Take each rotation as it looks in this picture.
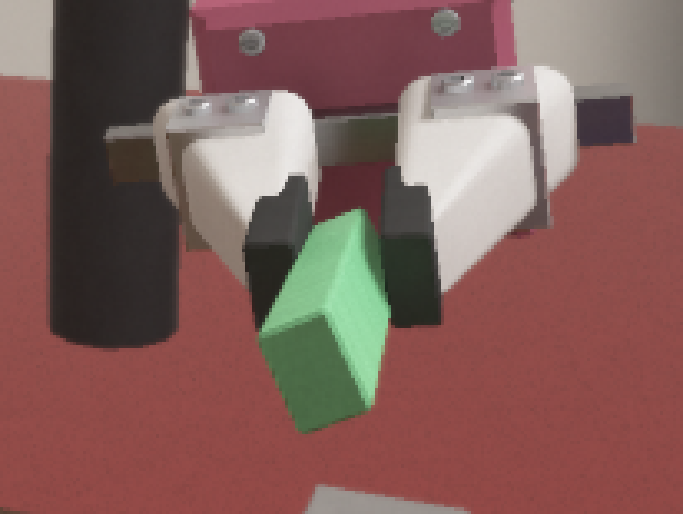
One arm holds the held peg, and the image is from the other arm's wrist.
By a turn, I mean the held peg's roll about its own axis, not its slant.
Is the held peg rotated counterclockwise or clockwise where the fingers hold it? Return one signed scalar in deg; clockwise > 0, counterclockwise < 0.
-18
